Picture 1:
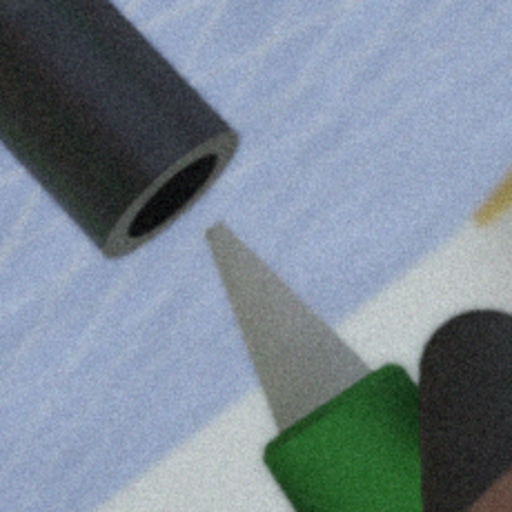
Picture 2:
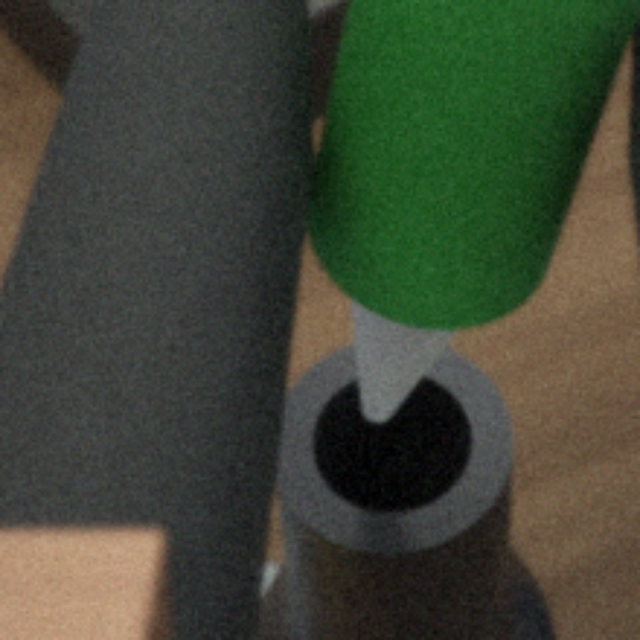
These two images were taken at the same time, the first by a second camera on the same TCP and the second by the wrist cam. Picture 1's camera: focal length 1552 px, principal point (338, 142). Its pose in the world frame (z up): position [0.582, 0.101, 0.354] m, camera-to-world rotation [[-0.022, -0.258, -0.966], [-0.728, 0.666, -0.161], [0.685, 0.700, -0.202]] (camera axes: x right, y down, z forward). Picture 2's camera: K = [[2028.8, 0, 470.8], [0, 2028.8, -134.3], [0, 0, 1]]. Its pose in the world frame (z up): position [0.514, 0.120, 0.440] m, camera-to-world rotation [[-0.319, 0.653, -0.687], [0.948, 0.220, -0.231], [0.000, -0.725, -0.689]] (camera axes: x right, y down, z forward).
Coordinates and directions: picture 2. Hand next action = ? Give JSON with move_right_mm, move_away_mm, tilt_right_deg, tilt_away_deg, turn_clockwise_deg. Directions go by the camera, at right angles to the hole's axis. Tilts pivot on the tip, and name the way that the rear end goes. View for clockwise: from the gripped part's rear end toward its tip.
{"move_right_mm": 0.9, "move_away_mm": 0.4, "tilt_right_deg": -11, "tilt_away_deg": -1, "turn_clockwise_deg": 0}

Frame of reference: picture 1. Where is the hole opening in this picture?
(173, 196)

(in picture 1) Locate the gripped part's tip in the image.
(212, 226)

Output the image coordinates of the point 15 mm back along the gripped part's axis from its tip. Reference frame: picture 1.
(305, 370)

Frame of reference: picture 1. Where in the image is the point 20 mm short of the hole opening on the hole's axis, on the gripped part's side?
(326, 359)

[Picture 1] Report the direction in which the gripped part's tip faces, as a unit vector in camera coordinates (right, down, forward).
[-0.55, -0.82, 0.14]

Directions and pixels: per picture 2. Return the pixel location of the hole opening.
(392, 440)

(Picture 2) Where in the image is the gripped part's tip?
(377, 408)

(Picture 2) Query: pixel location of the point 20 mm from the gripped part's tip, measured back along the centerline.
(432, 216)

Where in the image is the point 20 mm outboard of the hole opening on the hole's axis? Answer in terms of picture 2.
(383, 263)

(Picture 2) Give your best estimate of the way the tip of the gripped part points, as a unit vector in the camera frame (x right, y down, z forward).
[-0.19, 0.73, 0.65]

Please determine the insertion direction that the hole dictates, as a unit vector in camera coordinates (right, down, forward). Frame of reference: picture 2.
[0.00, 0.73, 0.69]

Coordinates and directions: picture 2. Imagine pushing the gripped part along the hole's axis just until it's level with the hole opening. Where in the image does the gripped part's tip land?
(379, 446)

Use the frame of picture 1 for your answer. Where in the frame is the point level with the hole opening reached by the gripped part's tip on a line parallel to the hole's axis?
(177, 189)

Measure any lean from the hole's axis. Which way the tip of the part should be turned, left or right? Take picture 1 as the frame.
It should be turned to the left.

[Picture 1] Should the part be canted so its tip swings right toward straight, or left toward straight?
Left
